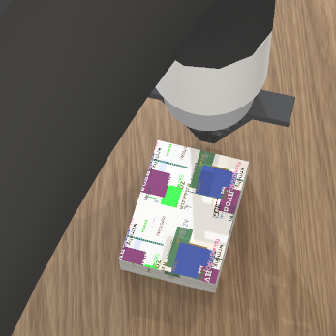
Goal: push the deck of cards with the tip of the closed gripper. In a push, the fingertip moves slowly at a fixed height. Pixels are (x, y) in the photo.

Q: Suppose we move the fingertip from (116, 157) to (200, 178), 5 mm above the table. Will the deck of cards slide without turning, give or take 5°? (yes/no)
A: no
